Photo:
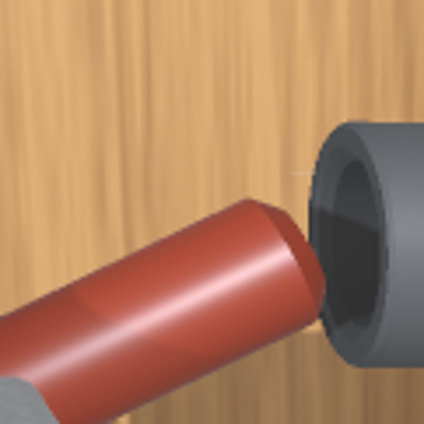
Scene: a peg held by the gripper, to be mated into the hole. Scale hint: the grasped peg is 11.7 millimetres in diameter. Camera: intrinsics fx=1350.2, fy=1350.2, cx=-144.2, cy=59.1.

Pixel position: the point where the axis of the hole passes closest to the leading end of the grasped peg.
[310, 242]

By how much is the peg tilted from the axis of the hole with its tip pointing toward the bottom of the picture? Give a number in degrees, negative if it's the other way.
-26

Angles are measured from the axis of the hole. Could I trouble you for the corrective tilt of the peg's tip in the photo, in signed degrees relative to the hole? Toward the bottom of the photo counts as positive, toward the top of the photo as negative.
+26°

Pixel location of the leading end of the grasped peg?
[301, 249]

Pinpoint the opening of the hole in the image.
[344, 243]

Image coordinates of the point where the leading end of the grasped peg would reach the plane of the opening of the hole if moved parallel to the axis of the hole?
[334, 249]

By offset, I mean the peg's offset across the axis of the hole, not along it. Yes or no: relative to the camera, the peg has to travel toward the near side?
Yes

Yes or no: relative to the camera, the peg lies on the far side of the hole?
Yes

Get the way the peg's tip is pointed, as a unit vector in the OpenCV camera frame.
[0.90, -0.44, -0.03]

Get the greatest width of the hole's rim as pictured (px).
168

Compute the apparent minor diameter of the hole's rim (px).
57

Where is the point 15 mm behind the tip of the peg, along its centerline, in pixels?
[140, 327]

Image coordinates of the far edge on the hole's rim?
[317, 243]

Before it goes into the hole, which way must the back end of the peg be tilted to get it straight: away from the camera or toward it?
The back end must be tilted 5° toward the camera.

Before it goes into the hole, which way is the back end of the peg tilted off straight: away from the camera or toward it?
The back end is tilted 5° away from the camera.
